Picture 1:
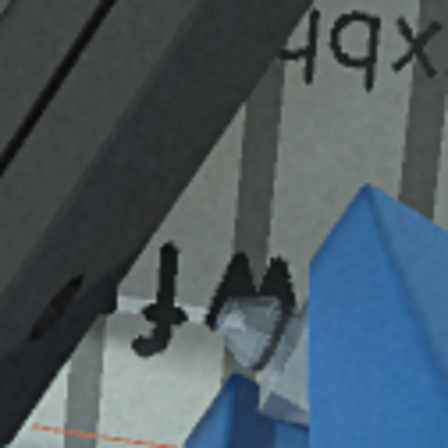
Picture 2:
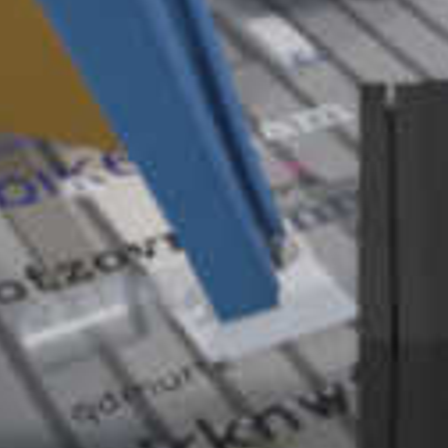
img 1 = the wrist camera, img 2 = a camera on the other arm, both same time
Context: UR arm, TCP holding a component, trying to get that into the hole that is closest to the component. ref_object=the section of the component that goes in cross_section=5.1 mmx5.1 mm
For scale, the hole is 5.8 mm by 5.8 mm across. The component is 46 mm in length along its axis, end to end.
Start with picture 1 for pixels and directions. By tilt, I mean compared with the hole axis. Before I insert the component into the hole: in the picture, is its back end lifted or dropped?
Lifted

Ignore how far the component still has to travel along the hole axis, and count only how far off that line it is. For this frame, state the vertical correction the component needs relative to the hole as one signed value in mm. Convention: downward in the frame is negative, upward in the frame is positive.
-6.7 mm

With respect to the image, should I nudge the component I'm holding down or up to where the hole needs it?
down

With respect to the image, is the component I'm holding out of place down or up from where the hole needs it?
up

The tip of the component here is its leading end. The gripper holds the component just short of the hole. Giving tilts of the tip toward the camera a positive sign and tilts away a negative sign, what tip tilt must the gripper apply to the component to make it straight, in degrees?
-15°

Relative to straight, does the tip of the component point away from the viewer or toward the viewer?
toward

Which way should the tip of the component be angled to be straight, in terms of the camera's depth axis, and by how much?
Away from the camera, 15°
